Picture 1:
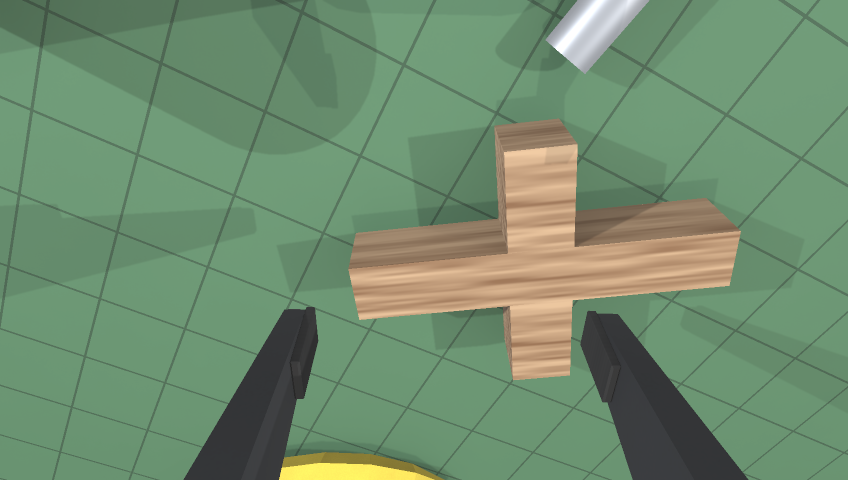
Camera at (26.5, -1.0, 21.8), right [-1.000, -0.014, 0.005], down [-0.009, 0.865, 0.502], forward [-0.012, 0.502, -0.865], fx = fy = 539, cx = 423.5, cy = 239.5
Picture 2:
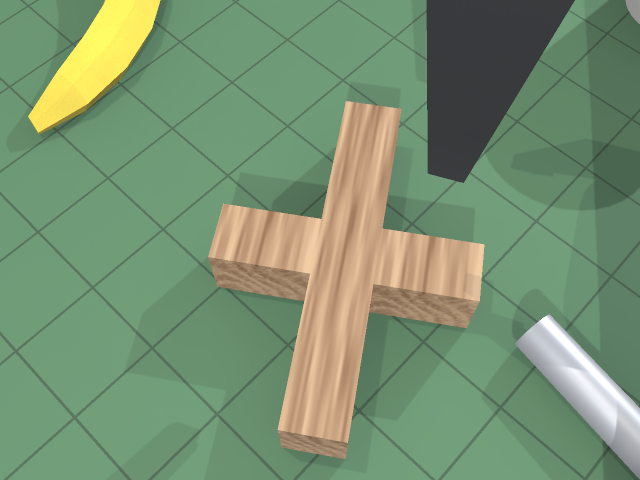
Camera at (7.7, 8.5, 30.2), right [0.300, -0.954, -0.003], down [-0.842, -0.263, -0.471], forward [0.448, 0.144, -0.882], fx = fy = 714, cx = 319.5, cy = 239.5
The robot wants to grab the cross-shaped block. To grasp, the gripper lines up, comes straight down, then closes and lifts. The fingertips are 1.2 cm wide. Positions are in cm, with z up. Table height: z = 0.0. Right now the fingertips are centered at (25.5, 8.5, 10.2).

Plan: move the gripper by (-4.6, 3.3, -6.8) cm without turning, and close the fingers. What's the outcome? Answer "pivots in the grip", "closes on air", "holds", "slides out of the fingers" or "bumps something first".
closes on air

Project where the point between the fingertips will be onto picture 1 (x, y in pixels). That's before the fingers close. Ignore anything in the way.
(550, 283)

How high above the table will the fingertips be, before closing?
3.4 cm

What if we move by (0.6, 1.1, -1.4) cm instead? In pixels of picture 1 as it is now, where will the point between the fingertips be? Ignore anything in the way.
(426, 324)

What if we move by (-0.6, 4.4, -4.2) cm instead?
(457, 345)

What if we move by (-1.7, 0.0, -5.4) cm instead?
(491, 231)

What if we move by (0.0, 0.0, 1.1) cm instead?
(452, 353)

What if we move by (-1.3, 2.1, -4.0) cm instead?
(478, 299)

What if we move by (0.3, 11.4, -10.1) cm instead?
(427, 372)

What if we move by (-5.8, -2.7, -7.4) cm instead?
(599, 140)

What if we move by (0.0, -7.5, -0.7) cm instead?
(462, 33)
